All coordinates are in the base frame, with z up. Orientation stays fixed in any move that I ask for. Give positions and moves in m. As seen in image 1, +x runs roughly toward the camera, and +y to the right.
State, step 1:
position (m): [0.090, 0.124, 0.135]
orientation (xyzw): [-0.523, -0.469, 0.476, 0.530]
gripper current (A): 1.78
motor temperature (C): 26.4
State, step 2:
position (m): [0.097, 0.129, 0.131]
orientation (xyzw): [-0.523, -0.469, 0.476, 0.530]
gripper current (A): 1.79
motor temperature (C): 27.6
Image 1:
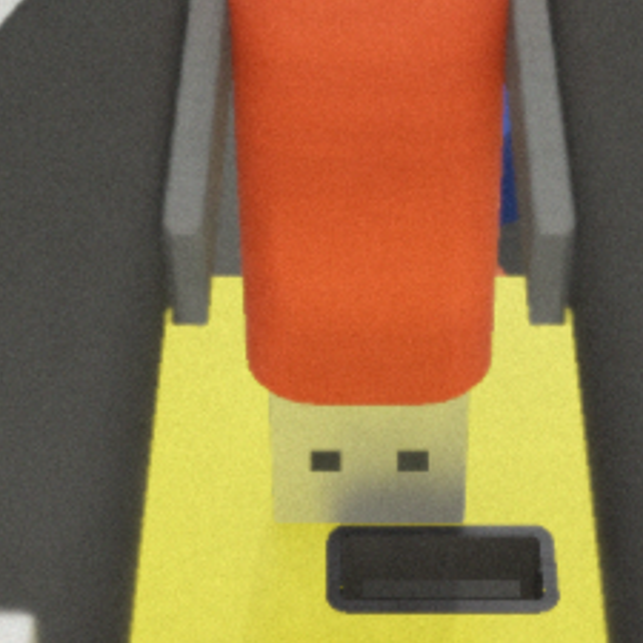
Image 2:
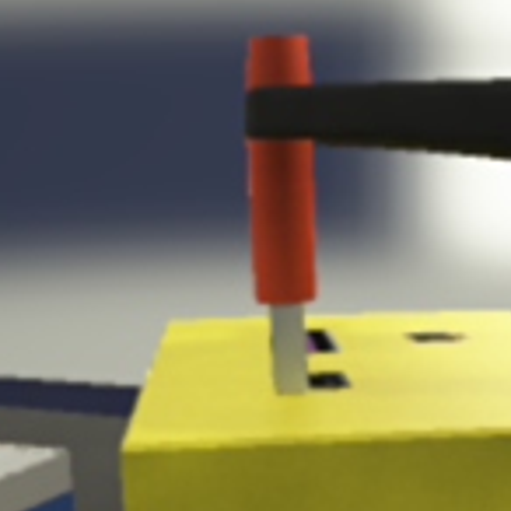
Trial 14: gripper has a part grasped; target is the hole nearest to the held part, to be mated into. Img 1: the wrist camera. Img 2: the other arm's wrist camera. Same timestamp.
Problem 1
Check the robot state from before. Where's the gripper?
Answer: [0.097, 0.129, 0.131]

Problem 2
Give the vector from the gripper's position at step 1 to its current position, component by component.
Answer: [0.007, 0.005, -0.004]
